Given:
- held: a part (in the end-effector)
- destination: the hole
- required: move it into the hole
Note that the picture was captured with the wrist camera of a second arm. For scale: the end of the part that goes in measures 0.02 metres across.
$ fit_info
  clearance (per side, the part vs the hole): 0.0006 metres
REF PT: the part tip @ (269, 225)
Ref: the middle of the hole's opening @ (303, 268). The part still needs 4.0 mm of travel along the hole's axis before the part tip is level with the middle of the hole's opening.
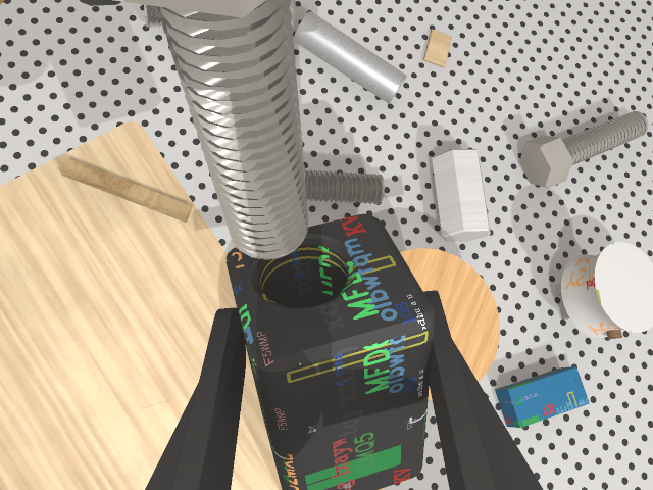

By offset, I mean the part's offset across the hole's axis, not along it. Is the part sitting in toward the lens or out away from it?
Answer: out
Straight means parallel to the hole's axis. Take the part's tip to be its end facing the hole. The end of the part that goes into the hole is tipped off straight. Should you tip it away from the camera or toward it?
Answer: toward
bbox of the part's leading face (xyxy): [232, 195, 306, 258]
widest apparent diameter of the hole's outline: 90 px
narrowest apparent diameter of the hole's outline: 63 px
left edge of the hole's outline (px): (258, 275)
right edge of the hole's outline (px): (347, 262)
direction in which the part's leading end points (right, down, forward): [0.02, 0.49, 0.87]
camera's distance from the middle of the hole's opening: 14.4 cm
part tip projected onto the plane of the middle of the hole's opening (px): (271, 238)
